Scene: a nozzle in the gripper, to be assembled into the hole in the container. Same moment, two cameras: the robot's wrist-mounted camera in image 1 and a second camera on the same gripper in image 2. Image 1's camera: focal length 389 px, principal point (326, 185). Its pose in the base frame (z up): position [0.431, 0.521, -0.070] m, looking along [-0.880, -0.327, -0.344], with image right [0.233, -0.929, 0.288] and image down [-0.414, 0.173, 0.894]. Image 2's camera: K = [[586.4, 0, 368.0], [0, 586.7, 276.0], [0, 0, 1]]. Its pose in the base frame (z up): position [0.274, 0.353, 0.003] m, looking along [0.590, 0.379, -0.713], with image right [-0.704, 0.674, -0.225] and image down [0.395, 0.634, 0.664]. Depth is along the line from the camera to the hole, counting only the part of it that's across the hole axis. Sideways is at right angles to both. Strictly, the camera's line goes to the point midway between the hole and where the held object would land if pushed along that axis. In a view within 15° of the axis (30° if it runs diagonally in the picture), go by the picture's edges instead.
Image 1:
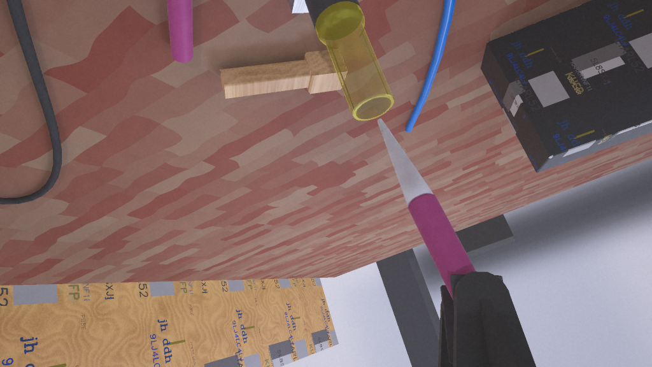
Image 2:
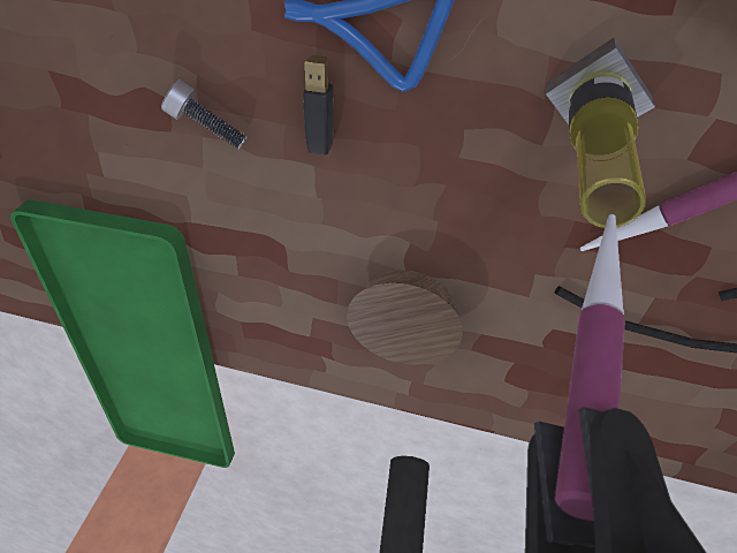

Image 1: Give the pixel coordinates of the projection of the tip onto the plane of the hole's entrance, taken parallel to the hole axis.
(374, 107)

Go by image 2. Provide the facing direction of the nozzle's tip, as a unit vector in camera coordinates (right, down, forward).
[0.32, -0.71, 0.63]

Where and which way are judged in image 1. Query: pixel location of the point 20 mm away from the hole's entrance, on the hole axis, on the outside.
(391, 153)

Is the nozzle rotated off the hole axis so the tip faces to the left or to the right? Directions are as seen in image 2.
Right

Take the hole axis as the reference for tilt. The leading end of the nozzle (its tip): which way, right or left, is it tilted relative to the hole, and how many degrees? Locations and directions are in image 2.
Right, 7°

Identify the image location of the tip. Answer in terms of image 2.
(611, 217)

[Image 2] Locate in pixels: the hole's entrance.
(612, 204)

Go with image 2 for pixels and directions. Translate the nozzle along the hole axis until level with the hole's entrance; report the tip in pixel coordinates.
(610, 205)

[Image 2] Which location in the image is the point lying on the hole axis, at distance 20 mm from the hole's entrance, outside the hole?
(618, 249)

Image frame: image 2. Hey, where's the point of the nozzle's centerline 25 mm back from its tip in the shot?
(605, 282)

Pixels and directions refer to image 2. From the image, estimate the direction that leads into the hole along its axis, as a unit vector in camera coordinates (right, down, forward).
[0.22, -0.66, 0.71]

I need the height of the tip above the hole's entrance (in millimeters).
5.7

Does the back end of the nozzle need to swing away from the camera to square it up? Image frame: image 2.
No

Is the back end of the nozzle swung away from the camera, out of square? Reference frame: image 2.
Yes

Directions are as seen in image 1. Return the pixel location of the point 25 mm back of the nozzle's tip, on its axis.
(406, 173)

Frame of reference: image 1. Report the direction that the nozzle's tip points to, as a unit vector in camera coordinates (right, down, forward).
[-0.32, -0.83, 0.46]

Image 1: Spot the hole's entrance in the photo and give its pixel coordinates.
(373, 108)

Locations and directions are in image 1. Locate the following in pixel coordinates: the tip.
(379, 120)

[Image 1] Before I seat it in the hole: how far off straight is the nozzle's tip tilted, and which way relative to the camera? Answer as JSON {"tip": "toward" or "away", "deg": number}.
{"tip": "away", "deg": 7}
